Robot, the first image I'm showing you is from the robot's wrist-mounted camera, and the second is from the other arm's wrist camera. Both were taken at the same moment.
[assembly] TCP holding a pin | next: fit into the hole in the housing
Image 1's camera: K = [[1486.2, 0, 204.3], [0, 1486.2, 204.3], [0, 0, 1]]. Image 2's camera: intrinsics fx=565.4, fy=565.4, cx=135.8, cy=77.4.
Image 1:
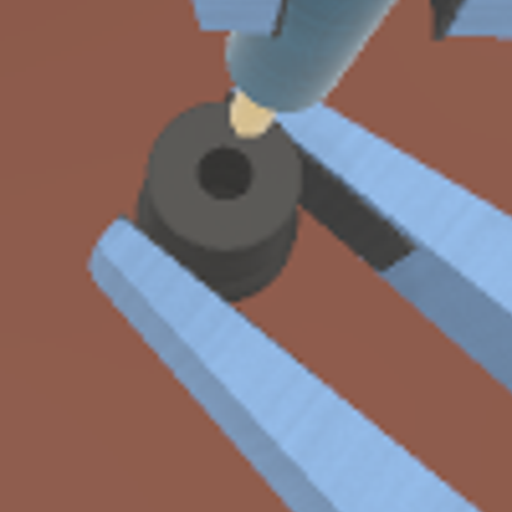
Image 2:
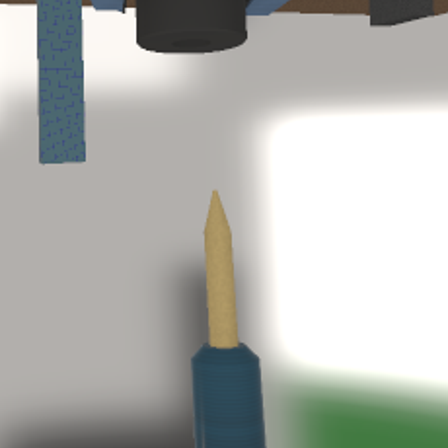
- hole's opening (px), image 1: (225, 173)
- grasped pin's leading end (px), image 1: (240, 132)
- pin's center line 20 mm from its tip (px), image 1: (271, 78)
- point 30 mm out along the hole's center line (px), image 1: (240, 90)
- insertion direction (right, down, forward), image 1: [-0.04, 0.29, 0.96]
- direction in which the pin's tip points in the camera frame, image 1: [-0.13, 0.22, 0.97]
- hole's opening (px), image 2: (191, 43)
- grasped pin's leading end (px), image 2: (215, 190)
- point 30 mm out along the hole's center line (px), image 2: (196, 207)
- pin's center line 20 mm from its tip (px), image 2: (222, 312)
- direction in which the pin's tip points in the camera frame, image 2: [-0.02, -0.96, 0.27]
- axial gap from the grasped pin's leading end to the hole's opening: 2.69 cm
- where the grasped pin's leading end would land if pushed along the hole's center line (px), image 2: (209, 40)
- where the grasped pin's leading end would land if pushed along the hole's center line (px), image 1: (226, 201)

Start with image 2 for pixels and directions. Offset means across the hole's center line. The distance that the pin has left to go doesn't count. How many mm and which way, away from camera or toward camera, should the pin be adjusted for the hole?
2.0 mm away from the camera.

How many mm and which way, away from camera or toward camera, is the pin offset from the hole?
2.0 mm toward the camera.

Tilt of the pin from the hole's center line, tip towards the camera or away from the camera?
away

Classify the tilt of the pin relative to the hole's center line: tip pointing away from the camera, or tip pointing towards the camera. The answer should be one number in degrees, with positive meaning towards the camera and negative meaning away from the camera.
-6.3

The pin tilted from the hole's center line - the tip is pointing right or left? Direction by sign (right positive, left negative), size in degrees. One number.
-1.1

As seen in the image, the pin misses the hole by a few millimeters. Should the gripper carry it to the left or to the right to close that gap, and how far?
To the left, 3.3 mm
